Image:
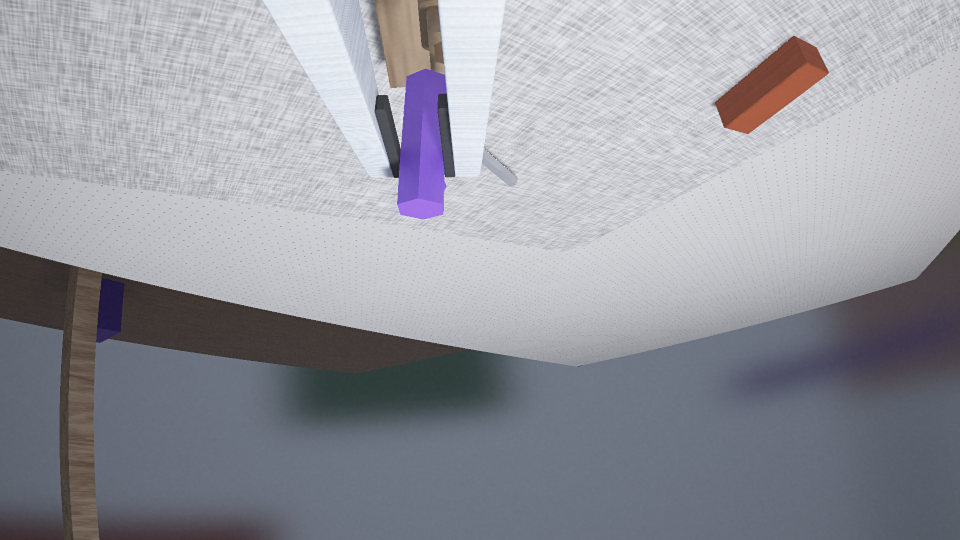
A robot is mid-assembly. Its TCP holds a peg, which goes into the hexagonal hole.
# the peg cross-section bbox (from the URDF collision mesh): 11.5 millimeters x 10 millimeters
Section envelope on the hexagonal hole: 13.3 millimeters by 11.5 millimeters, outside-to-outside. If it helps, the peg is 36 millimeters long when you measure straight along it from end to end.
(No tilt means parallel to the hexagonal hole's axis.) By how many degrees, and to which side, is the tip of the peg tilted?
6° to the right
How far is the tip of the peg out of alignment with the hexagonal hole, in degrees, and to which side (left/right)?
6 degrees, right
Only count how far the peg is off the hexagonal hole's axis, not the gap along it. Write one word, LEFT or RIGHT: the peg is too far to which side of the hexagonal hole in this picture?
LEFT
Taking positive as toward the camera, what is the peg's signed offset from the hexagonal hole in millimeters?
-2.7 mm
